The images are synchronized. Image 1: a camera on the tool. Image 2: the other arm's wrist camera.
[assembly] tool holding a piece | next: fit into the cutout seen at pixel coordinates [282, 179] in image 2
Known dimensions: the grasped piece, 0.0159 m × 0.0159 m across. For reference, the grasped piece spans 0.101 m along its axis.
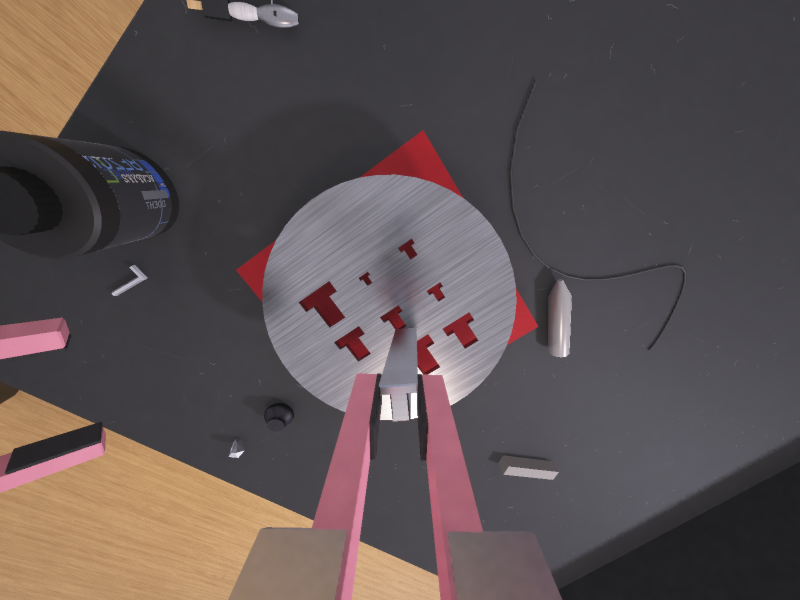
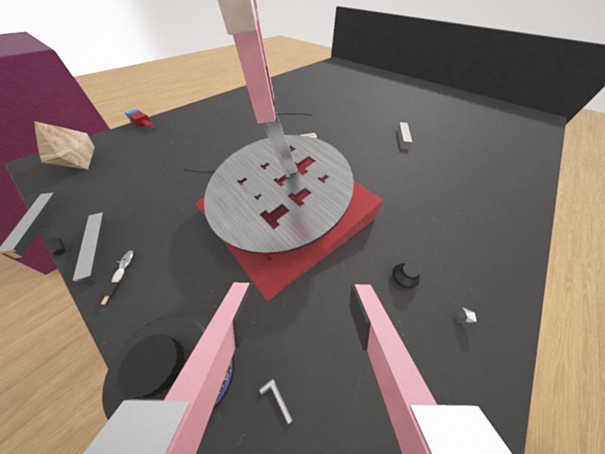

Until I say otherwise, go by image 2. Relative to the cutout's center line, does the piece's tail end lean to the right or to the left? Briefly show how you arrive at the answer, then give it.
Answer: Tip at (291, 171)
50 mm back along its center line: (278, 141)
If it were straight, that would be at (283, 138)
The difference has a component of 5.5 px to the left
At about 0.91 px/mm, that's 5.5 / 0.91 = 6.0 mm
Its tail end leans asin(6.0 / 50) = 7° that way, so its tip points to the right
Final answer: left
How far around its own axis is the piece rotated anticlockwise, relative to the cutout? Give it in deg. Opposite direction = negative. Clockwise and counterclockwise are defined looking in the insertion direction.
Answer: -29
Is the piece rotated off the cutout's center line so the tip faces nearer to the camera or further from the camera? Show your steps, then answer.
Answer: If it were straight, the piece would be seen about 47° from end-on
It's seen about 44° from end-on
Its tail end leans 47 - 44 = 3° nearer to the camera, so its tip points further from the camera
Final answer: further
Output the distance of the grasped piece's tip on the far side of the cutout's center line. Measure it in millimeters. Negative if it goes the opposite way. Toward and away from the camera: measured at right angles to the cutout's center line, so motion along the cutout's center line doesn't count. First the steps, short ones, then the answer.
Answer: Image 2: tip at (291, 171), cutout at (282, 179)
Image 1: tip at (406, 338), cutout at (395, 320)
Let g be the gap along the axis, d the offset away from image 2's camera, and s the offset to the right in image 2
s ≈ 14.7 mm
In image 2 it looks 6.5 mm out along the axis: 0.71 g + 0.7 d - 0.03 s = 6.5
In image 1 it looks 9.3 mm across the axis (right is positive): 0.99 d + 0.16 s = 9.3
Solving: g = 2.9 mm, d = 7.0 mm
Final answer: 7.0
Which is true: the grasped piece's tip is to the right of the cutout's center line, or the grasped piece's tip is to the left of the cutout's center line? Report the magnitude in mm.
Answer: right, 14.7 mm
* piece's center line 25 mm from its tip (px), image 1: (405, 348)
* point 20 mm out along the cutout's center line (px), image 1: (395, 329)
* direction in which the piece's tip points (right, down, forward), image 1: [0.05, -0.13, 0.99]
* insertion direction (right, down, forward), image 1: [0.00, -0.24, 0.97]
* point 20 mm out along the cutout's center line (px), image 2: (278, 168)
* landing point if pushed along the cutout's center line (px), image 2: (291, 173)
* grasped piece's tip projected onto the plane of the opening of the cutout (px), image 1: (406, 337)
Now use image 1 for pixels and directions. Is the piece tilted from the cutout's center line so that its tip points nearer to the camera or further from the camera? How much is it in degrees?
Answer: further, 7°
